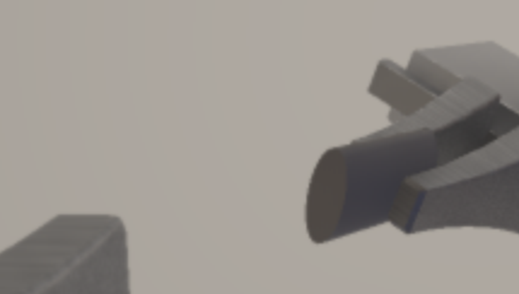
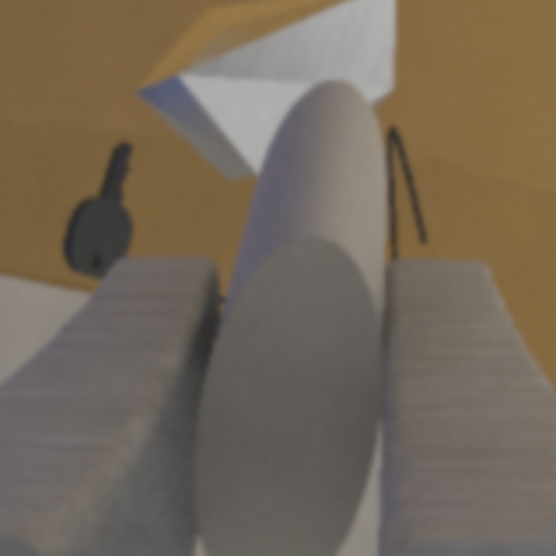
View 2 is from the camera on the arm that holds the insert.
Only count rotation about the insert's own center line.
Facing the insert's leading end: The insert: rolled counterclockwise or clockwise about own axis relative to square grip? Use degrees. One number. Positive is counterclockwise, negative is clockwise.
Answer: 9
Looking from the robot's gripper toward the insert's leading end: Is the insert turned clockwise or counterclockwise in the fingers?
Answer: Clockwise
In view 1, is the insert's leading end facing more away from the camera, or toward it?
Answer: Toward
